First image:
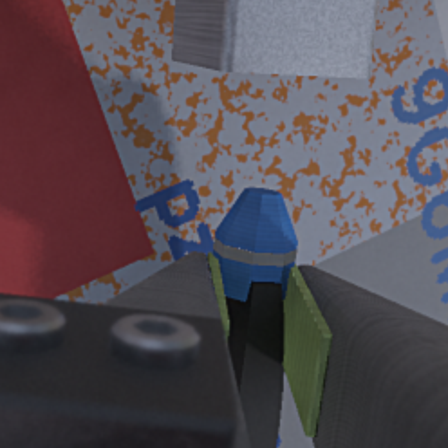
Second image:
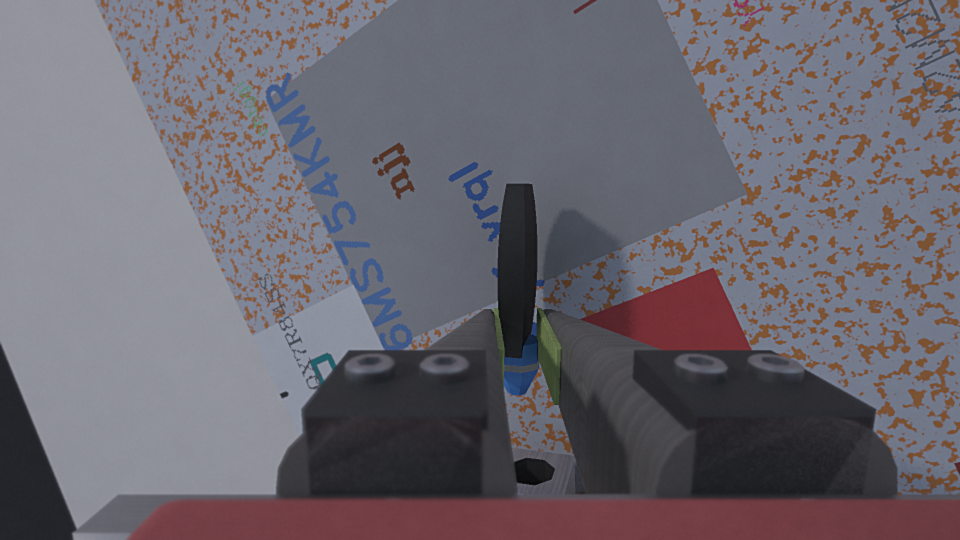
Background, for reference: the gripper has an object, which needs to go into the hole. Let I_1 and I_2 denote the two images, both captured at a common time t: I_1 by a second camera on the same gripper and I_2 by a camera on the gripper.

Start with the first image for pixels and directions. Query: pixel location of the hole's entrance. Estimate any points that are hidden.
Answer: (266, 68)
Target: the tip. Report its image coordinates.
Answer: (263, 190)
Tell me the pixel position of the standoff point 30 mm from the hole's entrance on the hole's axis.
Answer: (246, 294)
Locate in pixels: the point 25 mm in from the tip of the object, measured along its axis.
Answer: (239, 358)
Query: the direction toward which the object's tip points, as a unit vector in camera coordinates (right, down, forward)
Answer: [0.12, -0.98, -0.17]
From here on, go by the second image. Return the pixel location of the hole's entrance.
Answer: (530, 470)
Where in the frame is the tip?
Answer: (517, 391)
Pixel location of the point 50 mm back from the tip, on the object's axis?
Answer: (519, 202)
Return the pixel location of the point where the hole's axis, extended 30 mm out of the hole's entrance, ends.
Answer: (525, 357)
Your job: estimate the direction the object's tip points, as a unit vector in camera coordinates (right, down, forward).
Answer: [0.00, 0.99, 0.17]
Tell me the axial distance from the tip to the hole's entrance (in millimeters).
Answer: 17.6 mm
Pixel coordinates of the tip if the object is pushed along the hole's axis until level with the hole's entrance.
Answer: (519, 452)
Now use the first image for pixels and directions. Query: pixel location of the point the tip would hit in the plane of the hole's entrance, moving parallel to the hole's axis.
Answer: (274, 66)
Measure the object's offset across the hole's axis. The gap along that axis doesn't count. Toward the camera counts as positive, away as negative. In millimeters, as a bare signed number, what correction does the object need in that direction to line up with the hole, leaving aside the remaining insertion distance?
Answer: 9.1
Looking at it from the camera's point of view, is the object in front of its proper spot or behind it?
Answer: behind
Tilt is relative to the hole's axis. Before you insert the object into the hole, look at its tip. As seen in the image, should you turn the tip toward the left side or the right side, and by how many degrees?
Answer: The left side, 3 degrees
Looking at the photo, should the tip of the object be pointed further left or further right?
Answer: It should be pointed further left.
